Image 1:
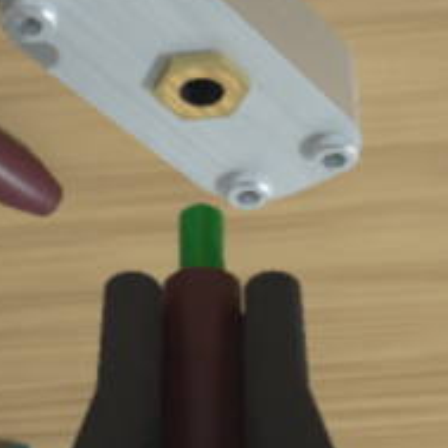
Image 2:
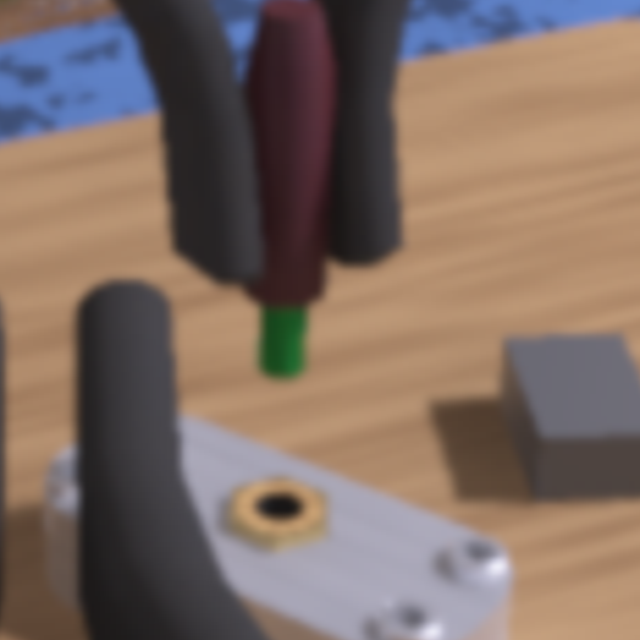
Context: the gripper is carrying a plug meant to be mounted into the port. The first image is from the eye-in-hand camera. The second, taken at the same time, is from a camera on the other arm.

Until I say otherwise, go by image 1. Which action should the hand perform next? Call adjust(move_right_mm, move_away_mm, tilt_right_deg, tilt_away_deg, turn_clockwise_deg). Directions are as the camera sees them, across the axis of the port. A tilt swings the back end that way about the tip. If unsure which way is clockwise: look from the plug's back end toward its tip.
adjust(0.1, -0.1, 0, 1, 0)
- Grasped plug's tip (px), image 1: (201, 212)
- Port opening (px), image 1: (201, 92)
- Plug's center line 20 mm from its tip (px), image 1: (202, 353)
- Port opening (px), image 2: (279, 506)
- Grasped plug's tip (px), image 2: (281, 372)
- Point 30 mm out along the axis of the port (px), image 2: (284, 288)
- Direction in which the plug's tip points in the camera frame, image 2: [0.04, 0.87, 0.48]
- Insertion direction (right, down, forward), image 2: [0.04, 0.87, 0.49]
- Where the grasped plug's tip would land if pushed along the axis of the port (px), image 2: (278, 507)
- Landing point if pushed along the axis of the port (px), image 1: (200, 92)
